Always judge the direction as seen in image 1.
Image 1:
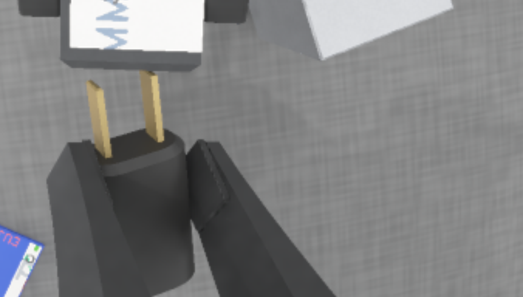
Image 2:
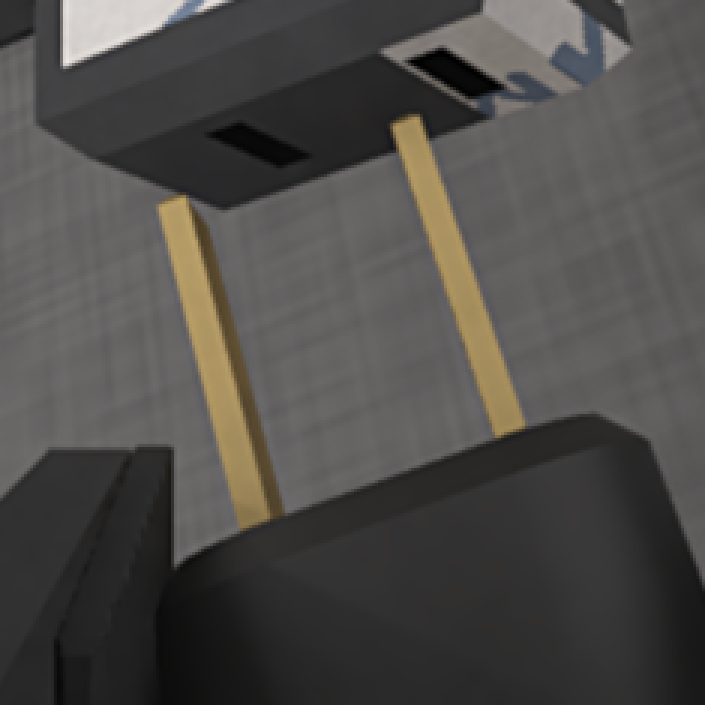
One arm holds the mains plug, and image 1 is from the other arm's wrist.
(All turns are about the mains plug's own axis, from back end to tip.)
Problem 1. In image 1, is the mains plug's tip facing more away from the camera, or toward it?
Toward
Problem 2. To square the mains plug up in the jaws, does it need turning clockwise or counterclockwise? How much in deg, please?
Counterclockwise, 4 degrees
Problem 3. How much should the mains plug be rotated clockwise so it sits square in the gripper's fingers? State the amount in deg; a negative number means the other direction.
-4
